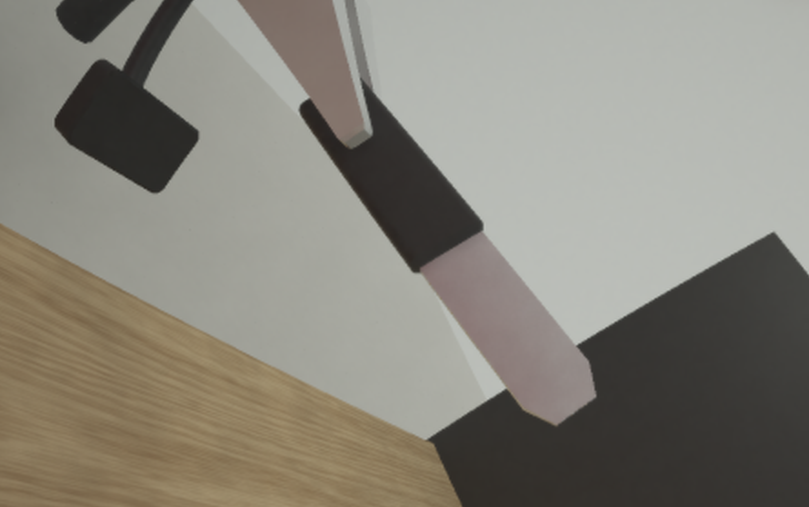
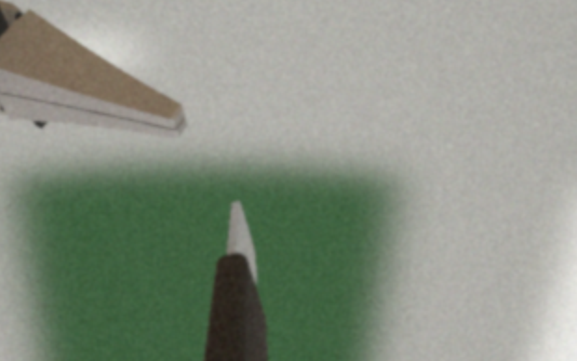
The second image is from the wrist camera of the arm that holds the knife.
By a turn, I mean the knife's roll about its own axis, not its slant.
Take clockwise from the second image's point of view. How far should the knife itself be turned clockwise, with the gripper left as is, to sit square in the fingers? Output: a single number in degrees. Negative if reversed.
+18
